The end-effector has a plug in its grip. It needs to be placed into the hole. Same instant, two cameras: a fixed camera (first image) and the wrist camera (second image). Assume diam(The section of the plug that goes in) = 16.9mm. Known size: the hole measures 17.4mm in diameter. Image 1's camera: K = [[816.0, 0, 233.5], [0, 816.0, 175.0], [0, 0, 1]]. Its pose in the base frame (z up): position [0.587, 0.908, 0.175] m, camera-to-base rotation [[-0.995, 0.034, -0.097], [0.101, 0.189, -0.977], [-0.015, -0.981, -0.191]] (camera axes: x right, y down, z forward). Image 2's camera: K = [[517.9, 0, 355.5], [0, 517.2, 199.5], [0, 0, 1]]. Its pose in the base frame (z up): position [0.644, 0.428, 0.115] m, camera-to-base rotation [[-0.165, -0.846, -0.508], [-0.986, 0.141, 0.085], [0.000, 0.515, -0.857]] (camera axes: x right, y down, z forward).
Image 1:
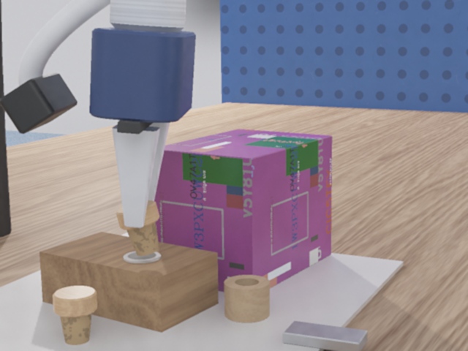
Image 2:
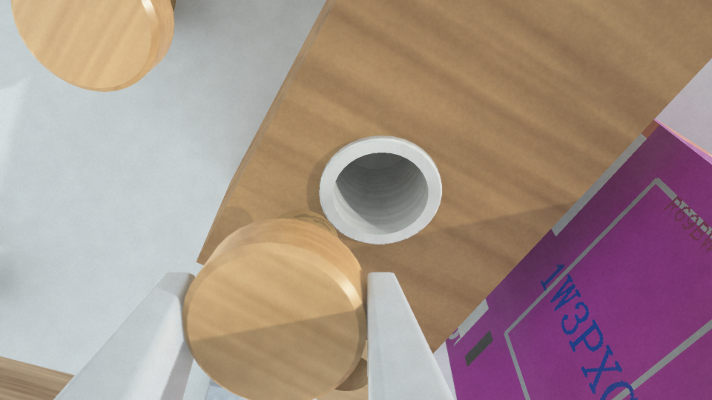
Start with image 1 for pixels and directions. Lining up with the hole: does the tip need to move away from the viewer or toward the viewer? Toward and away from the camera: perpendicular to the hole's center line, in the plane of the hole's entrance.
Away
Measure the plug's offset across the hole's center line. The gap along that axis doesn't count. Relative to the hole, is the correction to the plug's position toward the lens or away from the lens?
Away from the lens
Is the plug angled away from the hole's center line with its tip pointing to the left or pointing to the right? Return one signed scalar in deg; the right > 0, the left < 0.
12.9
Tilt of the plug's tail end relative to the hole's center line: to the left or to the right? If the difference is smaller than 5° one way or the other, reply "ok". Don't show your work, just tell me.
Left
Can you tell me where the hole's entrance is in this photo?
(142, 255)
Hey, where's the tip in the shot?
(148, 251)
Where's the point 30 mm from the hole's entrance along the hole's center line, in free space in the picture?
(140, 207)
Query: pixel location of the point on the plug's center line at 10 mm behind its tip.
(143, 235)
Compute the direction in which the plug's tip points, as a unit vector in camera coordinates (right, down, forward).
[0.24, 0.95, 0.20]
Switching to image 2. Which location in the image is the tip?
(302, 245)
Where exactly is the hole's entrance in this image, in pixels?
(380, 195)
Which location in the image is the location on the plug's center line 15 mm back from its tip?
(288, 284)
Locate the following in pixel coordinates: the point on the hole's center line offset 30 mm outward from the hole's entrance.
(389, 310)
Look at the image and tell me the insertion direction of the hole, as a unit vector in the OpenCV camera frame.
[0.00, -0.51, 0.86]
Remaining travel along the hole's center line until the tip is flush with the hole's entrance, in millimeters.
6.7 mm
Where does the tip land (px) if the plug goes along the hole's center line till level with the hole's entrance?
(305, 224)
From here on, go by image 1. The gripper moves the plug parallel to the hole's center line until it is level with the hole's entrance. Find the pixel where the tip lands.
(148, 262)
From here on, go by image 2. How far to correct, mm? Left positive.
-13.7 mm
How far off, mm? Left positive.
13.7 mm
